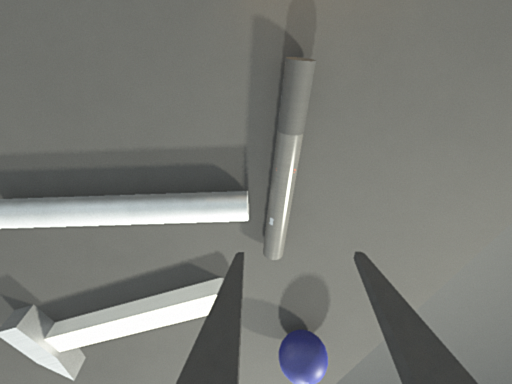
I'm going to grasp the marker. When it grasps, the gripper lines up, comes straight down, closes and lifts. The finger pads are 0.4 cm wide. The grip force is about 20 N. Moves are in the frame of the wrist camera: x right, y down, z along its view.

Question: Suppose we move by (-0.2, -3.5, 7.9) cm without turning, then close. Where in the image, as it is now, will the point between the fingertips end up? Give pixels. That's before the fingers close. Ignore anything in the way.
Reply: (279, 176)

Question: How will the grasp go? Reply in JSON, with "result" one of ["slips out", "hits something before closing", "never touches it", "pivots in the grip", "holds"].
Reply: {"result": "holds"}

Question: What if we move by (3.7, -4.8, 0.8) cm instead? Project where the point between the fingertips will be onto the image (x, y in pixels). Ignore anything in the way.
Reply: (384, 137)

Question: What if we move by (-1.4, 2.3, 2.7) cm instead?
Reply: (262, 289)

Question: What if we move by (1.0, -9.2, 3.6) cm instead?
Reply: (308, 62)
